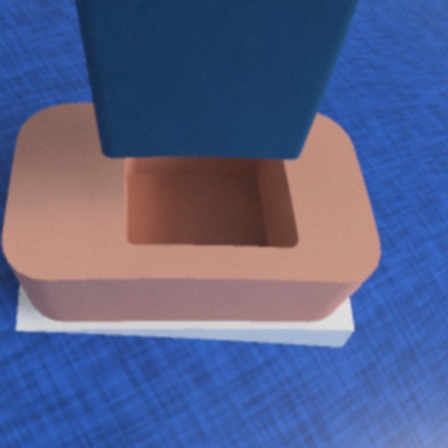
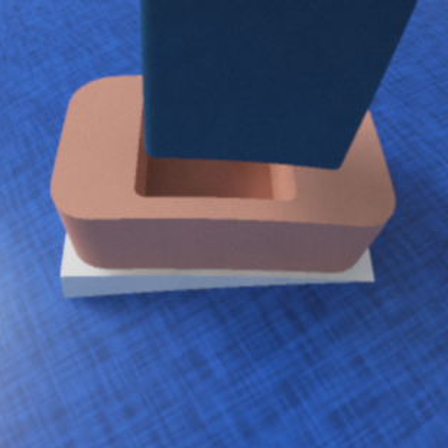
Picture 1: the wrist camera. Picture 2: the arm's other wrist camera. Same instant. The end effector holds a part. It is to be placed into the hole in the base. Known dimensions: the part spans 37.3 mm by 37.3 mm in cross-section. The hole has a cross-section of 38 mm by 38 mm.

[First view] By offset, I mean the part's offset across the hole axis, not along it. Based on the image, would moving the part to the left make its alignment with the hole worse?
Yes

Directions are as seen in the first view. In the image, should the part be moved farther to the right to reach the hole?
Yes

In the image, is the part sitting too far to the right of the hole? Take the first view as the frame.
No

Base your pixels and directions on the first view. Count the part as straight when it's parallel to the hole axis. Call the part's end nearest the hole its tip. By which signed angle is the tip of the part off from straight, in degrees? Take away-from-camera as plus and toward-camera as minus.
+2°

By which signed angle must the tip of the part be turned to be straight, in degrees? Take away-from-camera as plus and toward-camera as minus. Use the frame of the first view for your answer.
-2°

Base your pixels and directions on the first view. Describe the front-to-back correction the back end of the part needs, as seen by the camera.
Leaning away from the camera

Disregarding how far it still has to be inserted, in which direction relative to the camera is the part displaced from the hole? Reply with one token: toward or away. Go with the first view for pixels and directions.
away
